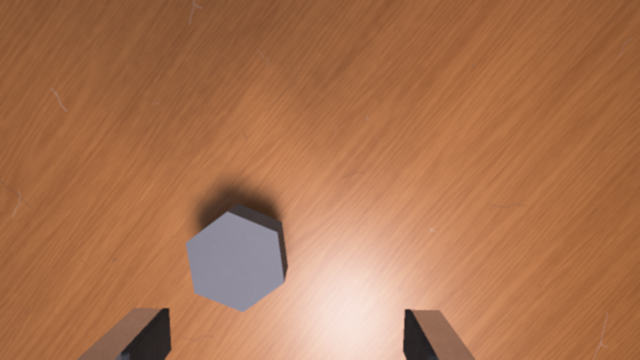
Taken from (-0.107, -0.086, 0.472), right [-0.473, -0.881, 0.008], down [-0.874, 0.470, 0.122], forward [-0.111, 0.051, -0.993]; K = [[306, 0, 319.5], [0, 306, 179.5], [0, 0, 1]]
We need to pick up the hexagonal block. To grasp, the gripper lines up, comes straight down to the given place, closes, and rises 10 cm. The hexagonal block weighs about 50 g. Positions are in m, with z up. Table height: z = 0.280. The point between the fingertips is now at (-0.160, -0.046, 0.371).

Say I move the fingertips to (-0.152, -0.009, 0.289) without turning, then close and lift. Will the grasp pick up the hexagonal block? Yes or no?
Yes
